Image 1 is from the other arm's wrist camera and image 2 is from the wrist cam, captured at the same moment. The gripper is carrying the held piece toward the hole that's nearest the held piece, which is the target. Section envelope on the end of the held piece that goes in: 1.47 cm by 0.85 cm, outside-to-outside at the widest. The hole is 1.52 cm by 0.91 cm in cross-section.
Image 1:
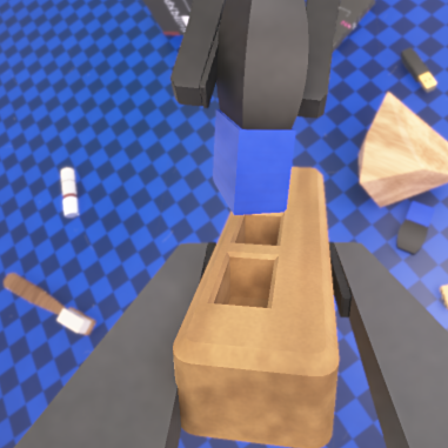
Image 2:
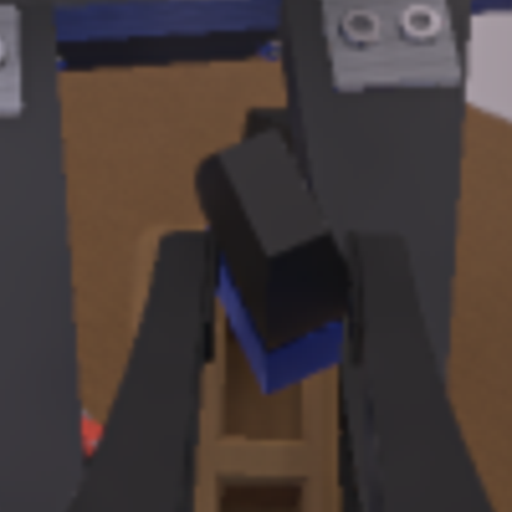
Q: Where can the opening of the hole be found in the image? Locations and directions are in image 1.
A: (246, 276)
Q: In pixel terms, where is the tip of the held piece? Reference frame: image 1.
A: (246, 196)
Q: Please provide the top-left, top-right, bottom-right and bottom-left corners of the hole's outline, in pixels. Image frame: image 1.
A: (229, 253), (274, 256), (267, 305), (213, 300)
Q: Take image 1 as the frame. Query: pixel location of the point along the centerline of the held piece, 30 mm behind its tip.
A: (261, 4)
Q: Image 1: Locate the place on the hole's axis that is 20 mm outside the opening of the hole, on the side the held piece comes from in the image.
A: (246, 173)
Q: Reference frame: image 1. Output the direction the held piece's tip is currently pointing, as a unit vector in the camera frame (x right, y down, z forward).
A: [-0.08, 0.94, 0.33]
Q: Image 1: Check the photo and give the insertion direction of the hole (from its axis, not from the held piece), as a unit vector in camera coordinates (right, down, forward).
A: [0.00, 0.94, 0.34]
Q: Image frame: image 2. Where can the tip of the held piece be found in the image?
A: (273, 321)
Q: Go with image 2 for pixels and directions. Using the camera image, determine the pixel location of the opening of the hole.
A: (263, 373)
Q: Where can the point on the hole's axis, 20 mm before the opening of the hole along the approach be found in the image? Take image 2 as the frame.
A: (276, 309)
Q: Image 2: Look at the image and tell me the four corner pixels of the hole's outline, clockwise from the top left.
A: (225, 309), (302, 312), (302, 438), (223, 436)
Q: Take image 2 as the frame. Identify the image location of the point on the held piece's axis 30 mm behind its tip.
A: (272, 205)
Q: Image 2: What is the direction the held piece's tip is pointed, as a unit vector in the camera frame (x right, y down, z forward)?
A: [0.01, 0.47, 0.88]
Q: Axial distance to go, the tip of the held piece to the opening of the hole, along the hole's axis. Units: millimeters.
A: 16.0 mm
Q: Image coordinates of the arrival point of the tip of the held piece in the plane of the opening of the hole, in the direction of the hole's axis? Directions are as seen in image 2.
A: (263, 371)
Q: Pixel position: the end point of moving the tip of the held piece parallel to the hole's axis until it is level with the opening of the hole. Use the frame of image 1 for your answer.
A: (246, 277)
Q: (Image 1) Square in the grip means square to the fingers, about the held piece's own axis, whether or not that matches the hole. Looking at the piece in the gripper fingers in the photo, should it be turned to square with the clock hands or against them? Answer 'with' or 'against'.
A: with
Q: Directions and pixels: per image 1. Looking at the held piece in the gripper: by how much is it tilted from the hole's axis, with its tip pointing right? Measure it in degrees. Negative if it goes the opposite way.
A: -4
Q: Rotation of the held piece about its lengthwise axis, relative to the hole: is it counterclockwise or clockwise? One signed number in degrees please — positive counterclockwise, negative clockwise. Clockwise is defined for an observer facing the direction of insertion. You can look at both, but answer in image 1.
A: 25
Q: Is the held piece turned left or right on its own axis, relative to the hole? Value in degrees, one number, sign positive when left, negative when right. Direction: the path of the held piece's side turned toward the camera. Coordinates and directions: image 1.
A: -25
